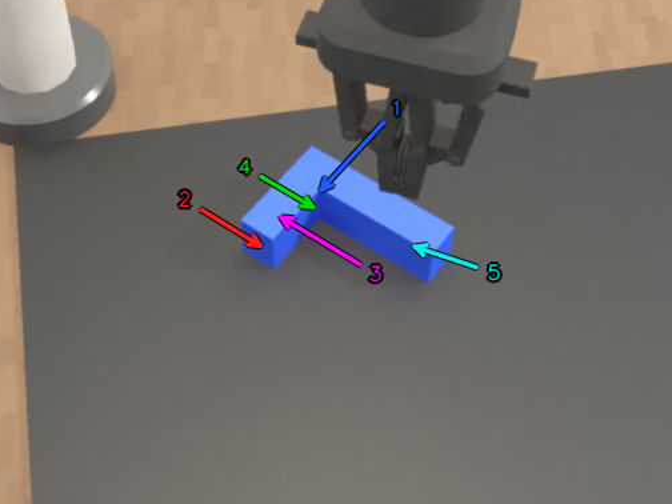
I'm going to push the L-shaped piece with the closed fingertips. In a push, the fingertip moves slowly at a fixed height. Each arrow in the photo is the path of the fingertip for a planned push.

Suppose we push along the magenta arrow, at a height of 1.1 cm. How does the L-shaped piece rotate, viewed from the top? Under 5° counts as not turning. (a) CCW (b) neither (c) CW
c
